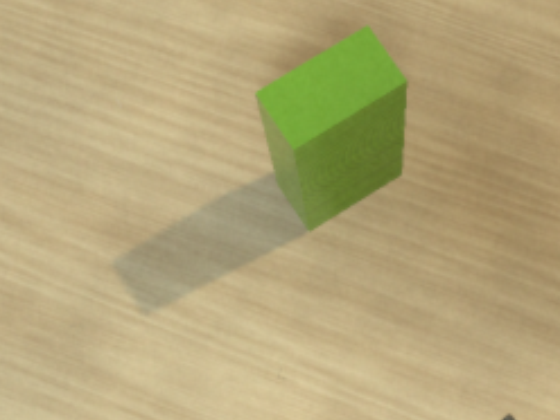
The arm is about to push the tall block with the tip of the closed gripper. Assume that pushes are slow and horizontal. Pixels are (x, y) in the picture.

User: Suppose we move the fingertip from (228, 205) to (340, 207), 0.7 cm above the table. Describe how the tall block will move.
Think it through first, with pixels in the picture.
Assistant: In the picture, it goes mostly right.
The center of mass is at (335, 137). Projected to the push's height, it's at (339, 174).
The push's line passes below the center of mass.
Pushing right, below the center of mass, turns it counterclockwise.
Answer: It slides, and turns counterclockwise by about 30° (seen from above).
